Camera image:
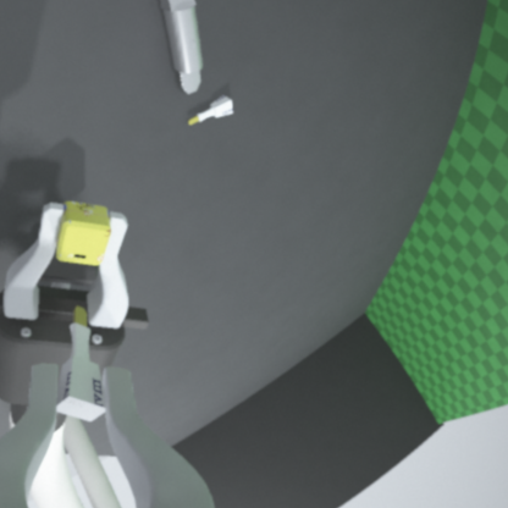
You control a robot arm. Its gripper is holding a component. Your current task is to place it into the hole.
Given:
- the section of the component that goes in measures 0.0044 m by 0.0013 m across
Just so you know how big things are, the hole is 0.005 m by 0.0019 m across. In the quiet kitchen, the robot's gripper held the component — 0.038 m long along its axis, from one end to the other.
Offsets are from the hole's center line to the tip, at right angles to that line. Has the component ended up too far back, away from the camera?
No

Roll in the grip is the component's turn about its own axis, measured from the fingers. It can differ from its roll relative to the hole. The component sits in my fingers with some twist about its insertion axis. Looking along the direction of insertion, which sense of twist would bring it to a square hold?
Counterclockwise

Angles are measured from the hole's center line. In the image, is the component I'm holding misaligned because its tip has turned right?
Yes

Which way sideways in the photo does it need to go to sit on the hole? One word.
right
